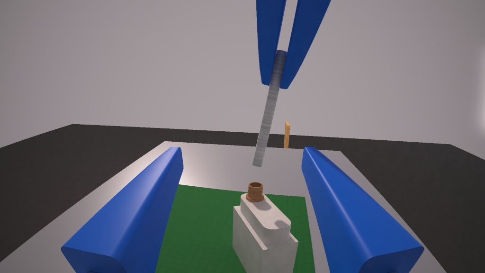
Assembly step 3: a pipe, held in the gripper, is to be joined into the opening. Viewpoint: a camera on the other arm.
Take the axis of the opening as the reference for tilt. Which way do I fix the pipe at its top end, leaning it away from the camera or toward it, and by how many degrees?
Toward the camera, 2°

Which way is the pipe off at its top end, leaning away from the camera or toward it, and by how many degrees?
Away from the camera, 2°

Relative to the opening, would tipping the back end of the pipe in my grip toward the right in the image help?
No

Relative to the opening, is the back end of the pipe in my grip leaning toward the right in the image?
Yes
